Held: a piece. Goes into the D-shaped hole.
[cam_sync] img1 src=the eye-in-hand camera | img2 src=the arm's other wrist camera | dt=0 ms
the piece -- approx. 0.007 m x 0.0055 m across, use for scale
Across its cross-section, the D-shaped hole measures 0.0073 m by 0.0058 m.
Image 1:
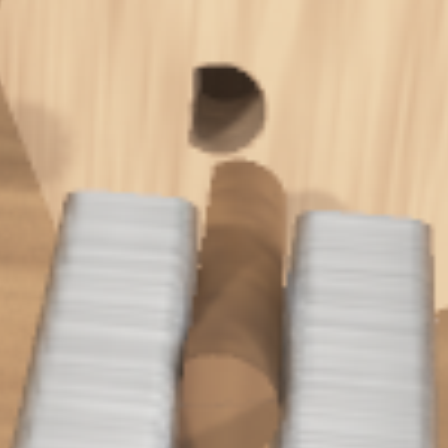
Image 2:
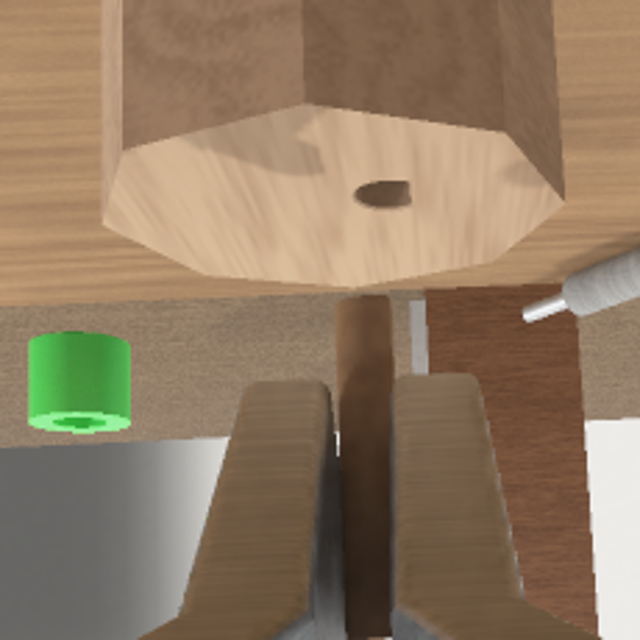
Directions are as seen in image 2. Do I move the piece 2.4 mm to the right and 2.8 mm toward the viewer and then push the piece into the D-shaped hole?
No. That move goes the wrong way. Shift the piece 2.4 mm to the right and 2.8 mm away from the viewer. Then slide it straight in.
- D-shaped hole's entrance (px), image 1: (218, 110)
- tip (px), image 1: (238, 206)
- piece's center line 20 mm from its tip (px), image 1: (225, 321)
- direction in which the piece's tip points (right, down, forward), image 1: [0.08, -0.43, 0.90]
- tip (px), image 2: (370, 306)
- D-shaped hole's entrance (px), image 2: (390, 196)
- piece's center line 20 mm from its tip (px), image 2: (378, 508)
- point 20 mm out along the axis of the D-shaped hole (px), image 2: (398, 387)
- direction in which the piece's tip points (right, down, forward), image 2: [-0.05, -0.99, 0.15]
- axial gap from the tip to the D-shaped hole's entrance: 12.4 mm
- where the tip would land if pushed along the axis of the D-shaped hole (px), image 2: (365, 185)
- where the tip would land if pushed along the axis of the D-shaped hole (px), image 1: (244, 149)

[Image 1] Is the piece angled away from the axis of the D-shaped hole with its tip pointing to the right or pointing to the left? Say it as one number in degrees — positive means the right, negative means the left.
0
